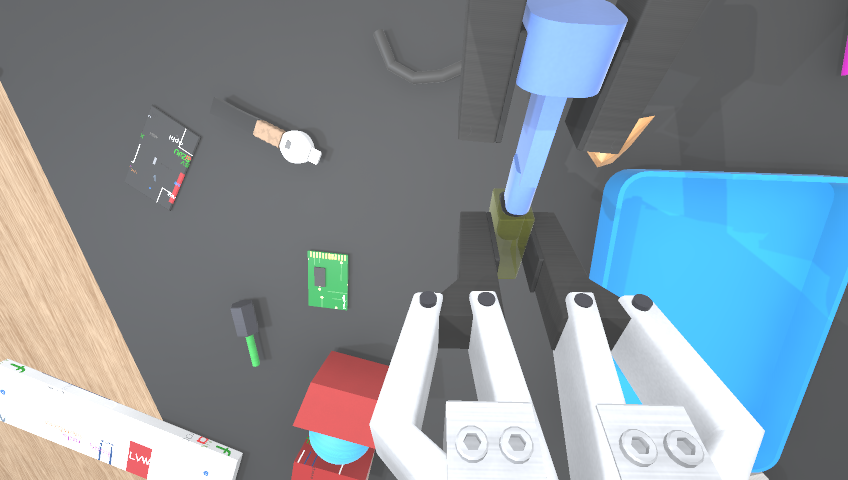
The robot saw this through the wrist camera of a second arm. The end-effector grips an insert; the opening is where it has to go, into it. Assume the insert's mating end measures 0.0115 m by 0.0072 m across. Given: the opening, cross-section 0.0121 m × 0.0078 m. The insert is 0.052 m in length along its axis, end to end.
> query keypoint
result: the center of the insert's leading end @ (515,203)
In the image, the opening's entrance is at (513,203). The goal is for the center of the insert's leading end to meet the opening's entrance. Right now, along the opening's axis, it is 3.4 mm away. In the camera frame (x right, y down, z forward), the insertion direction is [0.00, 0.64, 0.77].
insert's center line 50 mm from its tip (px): (569,20)
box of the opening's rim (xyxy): [500, 191, 526, 216]
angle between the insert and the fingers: 2 deg
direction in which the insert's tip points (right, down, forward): [-0.04, 0.67, 0.74]
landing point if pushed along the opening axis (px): (513,211)
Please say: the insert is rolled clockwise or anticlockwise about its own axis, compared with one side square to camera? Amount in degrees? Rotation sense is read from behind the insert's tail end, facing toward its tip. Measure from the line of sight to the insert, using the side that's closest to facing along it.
anticlockwise, 16 deg
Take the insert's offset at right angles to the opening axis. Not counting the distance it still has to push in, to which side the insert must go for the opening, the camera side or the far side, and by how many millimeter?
To the far side, 3.7 mm.
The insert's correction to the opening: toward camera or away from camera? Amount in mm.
Away from camera, 3.7 mm.
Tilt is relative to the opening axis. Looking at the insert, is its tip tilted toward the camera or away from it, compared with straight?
toward
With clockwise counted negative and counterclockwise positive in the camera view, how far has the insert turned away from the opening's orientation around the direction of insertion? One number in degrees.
-4°
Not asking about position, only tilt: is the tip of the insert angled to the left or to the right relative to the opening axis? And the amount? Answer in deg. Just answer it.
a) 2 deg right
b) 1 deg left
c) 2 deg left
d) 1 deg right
c
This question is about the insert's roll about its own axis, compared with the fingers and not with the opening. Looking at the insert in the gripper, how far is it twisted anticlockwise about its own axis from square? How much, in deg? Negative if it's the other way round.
0
